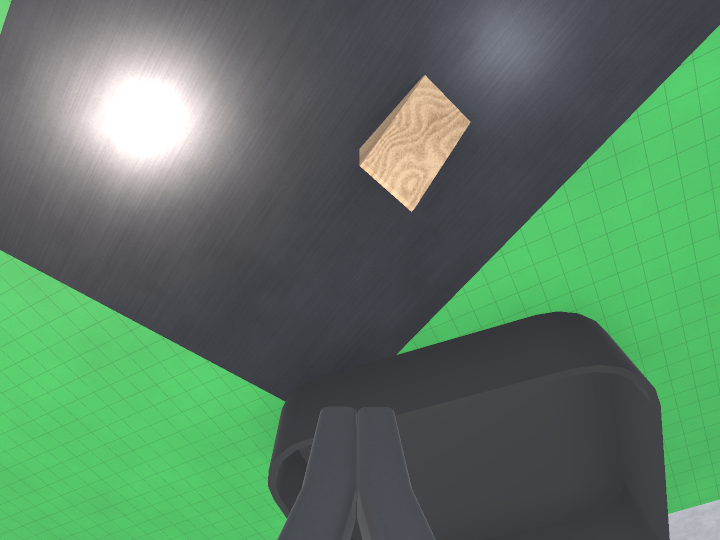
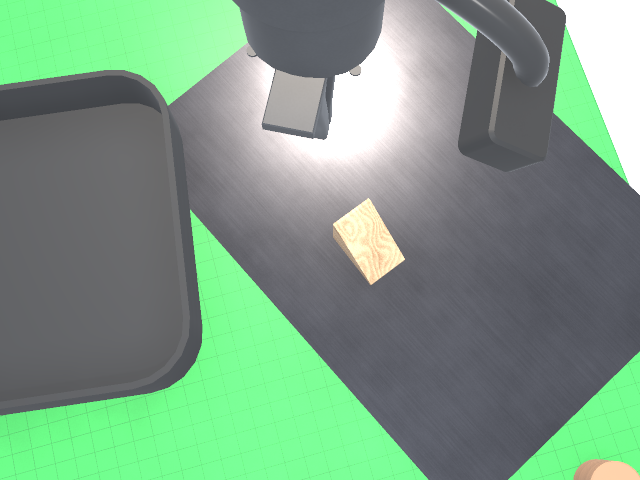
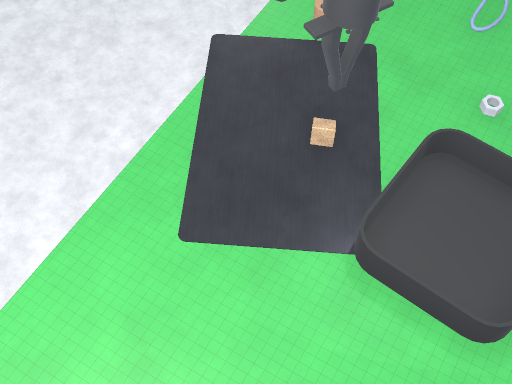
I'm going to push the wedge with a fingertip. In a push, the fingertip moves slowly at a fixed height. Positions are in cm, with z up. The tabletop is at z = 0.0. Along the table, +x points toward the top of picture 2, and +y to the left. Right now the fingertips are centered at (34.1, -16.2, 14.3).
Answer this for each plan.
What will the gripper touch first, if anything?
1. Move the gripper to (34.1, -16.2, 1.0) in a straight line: Nothing
